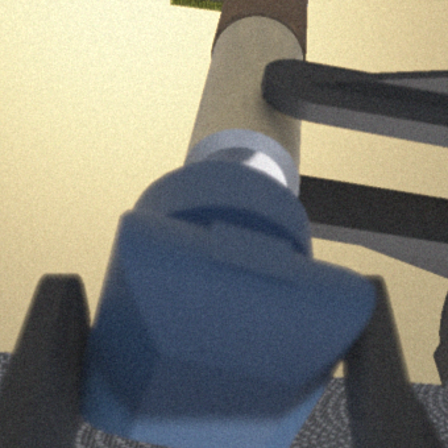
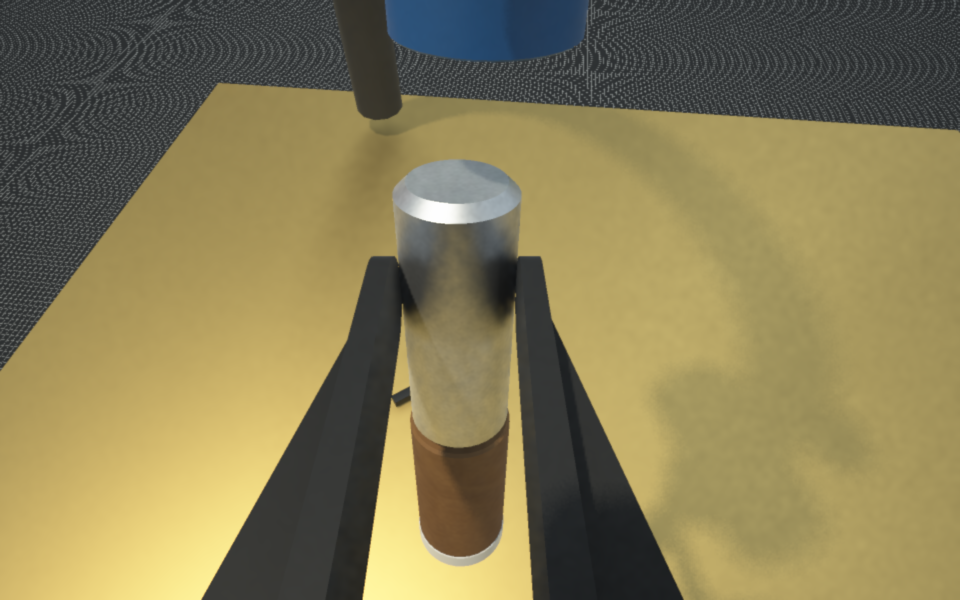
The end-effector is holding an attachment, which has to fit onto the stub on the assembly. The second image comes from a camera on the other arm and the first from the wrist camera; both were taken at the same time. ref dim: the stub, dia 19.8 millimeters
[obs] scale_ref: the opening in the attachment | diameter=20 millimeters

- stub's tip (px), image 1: (239,190)
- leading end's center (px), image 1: (219,240)
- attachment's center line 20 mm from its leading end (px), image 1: (215,340)
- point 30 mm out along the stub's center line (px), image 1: (221,310)
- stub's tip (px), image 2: (457,180)
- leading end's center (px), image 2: (485,31)
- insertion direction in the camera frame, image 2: [-0.01, 0.80, 0.60]
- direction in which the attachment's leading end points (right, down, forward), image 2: [-0.02, 0.75, 0.66]
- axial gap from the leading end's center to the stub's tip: 20.2 mm
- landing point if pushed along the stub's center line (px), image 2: (483,175)
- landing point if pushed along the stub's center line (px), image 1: (232,167)
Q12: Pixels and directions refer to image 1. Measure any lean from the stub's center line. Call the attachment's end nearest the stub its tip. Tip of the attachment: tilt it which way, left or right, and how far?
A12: 4° to the right
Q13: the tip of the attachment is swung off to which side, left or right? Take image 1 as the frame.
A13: left
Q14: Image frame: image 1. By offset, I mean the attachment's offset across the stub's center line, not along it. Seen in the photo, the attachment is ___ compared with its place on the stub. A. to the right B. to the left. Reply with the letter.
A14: B
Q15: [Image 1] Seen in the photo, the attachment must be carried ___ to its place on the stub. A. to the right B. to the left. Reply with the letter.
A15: A
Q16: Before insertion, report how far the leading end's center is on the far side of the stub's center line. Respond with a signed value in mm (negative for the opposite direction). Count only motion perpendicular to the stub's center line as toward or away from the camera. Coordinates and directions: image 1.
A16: -4.1
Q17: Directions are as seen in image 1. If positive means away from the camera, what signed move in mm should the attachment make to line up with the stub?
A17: +4.1 mm
